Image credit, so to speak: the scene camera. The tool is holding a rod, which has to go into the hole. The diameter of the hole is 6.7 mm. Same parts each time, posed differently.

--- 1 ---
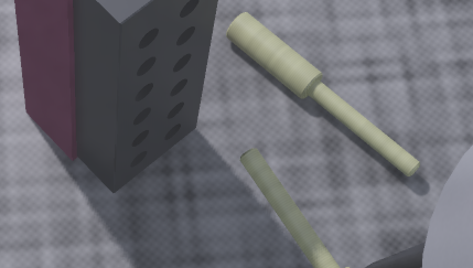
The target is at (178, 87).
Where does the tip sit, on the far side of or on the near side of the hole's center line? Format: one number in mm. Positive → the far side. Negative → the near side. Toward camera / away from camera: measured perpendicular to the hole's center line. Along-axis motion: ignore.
2.2
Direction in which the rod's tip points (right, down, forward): [-0.53, -0.81, 0.25]

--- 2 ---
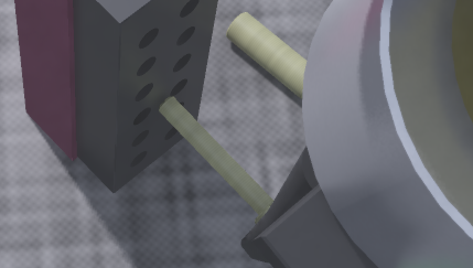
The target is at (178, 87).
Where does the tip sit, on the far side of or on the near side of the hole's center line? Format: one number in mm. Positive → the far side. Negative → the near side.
-1.2
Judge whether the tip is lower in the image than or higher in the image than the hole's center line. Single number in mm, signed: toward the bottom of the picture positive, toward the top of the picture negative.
5.7
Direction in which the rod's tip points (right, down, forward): [-0.67, -0.72, 0.18]

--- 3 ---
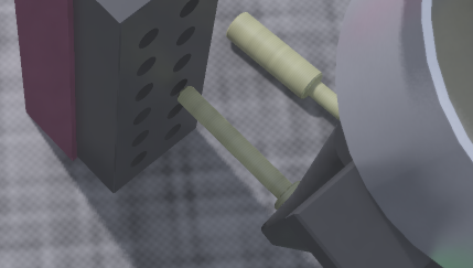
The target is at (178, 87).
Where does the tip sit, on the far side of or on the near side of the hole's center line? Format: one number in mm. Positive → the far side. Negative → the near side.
0.0
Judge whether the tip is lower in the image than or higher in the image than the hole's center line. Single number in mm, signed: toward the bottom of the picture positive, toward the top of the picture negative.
0.0
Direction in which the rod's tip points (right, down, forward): [-0.66, -0.69, 0.30]

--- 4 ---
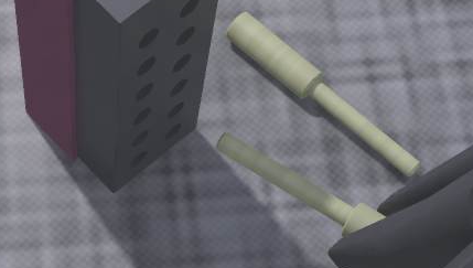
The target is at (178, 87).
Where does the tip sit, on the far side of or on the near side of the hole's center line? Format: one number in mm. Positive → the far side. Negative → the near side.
-0.8
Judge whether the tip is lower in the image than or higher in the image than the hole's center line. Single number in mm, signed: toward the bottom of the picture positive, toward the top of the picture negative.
2.2
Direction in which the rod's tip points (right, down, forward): [-0.81, -0.52, 0.28]

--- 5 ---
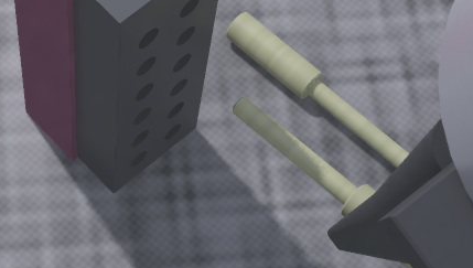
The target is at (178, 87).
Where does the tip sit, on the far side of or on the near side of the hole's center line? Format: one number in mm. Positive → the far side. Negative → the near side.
-2.2
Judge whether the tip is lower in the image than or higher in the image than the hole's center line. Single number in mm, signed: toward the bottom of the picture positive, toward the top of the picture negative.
-8.2
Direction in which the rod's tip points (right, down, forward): [-0.69, -0.63, 0.36]

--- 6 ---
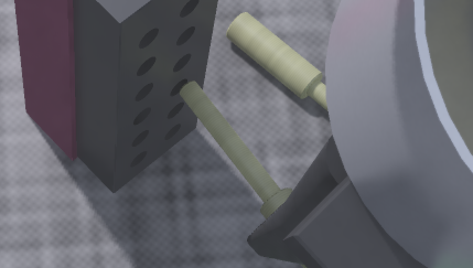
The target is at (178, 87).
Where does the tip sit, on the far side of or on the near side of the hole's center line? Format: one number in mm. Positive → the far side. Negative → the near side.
-0.7
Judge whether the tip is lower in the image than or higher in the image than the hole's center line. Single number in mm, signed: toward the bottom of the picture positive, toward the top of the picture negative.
-1.7
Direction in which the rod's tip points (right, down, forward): [-0.55, -0.76, 0.35]

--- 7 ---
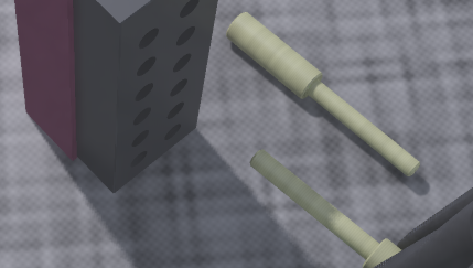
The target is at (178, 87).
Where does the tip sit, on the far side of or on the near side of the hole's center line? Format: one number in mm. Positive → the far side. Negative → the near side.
1.9
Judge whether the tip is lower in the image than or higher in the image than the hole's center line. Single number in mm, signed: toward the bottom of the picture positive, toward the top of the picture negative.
-1.2
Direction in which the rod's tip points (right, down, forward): [-0.73, -0.63, 0.26]

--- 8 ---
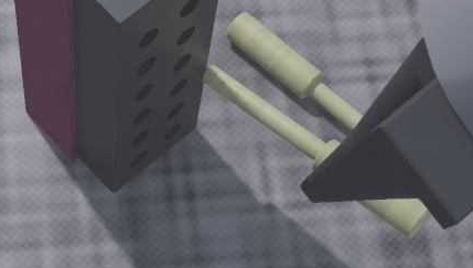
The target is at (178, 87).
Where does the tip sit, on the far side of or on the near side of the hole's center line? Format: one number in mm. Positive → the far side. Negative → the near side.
7.6
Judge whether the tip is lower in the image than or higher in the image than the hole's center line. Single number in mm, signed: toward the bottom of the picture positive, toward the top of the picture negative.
-8.6
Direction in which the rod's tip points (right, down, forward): [-0.74, -0.57, 0.35]
